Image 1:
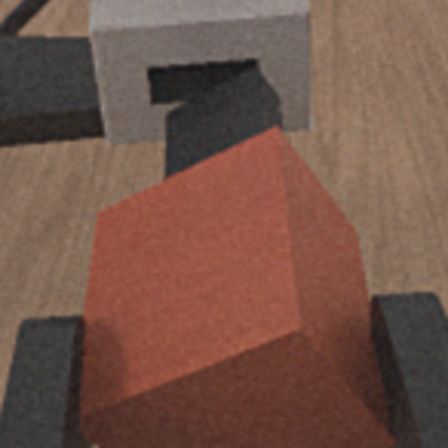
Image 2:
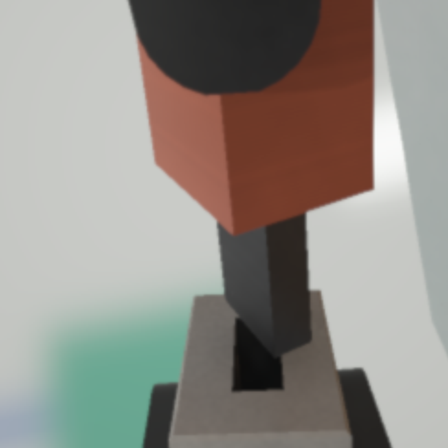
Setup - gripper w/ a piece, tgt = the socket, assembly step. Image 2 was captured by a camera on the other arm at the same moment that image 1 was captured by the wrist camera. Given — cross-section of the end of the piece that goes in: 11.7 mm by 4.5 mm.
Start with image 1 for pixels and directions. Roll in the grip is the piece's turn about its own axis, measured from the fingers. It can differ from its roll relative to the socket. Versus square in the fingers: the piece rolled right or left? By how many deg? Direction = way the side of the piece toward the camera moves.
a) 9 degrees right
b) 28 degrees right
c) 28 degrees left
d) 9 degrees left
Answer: c
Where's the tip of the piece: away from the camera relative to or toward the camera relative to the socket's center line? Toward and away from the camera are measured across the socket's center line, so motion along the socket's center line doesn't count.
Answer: Away
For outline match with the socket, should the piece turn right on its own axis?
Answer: Yes
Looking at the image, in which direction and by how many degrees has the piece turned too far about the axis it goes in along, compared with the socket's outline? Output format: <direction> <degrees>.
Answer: counterclockwise 28
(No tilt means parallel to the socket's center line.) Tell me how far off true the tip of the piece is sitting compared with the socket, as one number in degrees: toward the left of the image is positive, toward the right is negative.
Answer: -2°
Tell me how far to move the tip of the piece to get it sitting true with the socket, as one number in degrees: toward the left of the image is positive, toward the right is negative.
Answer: 2°
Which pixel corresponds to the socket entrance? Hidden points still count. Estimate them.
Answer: (204, 81)
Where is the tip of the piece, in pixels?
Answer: (222, 102)
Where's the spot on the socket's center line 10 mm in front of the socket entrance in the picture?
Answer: (209, 140)
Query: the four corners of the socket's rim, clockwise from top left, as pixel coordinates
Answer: (146, 66), (259, 57), (261, 96), (151, 105)
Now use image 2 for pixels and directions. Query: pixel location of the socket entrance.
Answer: (257, 350)
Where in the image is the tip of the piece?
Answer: (265, 321)
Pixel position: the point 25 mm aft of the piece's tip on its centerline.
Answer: (249, 111)
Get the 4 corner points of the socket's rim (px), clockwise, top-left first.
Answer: (234, 317), (278, 315), (284, 390), (231, 392)
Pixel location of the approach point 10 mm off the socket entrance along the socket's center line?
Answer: (251, 272)
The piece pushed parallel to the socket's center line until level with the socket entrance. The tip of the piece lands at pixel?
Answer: (267, 339)
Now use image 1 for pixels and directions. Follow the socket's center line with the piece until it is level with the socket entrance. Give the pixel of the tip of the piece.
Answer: (221, 89)
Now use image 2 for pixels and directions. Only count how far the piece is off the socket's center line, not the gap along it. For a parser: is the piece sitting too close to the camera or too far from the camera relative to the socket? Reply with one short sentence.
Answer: It is too far from the camera.
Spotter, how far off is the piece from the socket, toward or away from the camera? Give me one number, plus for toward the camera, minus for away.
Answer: -2 mm
